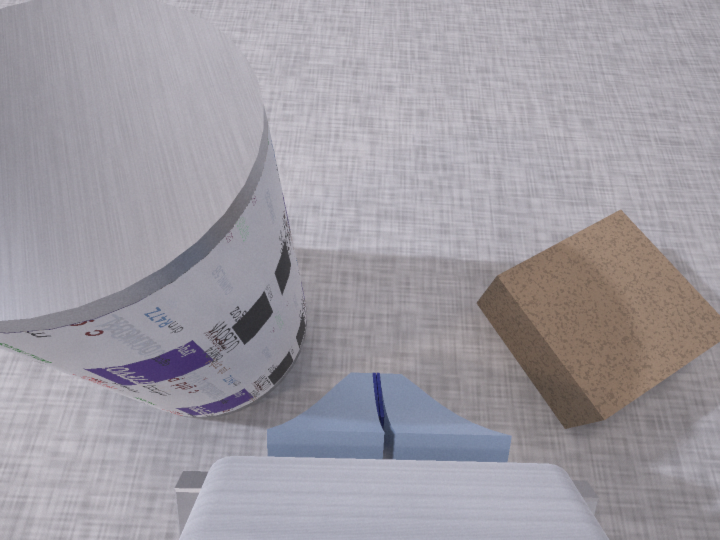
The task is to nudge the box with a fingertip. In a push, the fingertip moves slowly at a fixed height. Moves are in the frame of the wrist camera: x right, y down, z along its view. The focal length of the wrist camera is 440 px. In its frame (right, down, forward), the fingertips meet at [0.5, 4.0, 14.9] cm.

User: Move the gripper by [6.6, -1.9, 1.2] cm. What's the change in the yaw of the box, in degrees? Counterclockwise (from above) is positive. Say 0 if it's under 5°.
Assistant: 0

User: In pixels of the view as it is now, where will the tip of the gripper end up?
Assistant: [554, 326]

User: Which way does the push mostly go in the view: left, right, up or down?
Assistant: right

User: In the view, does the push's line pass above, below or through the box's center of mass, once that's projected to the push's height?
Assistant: Through it
